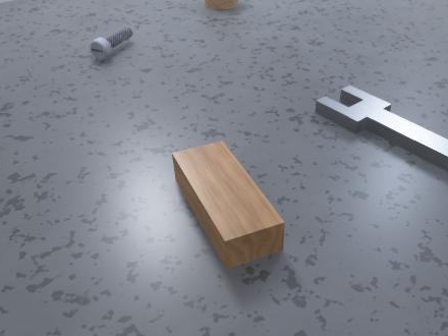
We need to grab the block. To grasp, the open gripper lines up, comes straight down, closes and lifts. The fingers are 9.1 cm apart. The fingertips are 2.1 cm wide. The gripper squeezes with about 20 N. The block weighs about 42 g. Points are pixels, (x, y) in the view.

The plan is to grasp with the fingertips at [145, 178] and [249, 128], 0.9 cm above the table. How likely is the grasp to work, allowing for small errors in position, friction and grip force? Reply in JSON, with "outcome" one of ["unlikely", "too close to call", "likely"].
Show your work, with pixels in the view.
Way in: clear.
The fingers overlap it by 1.2 cm from their tips.
They only catch its edge, so the first finger pushes it aside.
Answer: {"outcome": "unlikely"}
